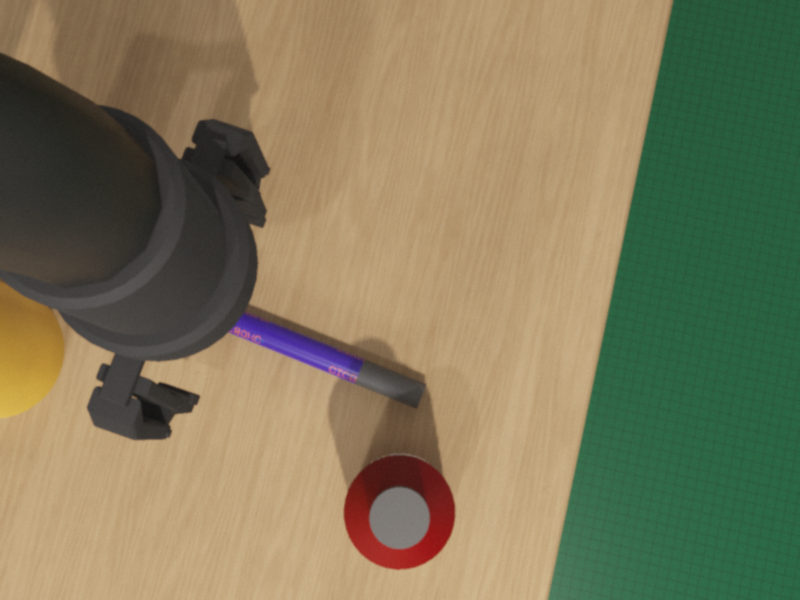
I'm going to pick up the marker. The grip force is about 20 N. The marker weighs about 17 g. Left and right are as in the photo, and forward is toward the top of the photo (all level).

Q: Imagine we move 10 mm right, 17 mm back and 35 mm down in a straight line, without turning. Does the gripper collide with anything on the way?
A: No.
